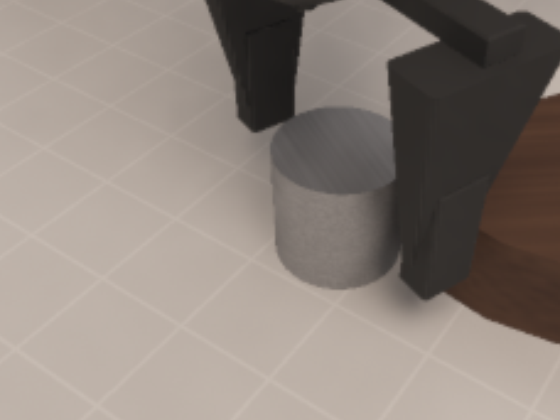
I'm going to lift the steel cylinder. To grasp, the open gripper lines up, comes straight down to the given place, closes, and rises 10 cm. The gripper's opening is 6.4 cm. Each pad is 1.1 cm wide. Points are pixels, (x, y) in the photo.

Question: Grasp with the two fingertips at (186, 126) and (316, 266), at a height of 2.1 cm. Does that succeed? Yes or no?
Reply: No
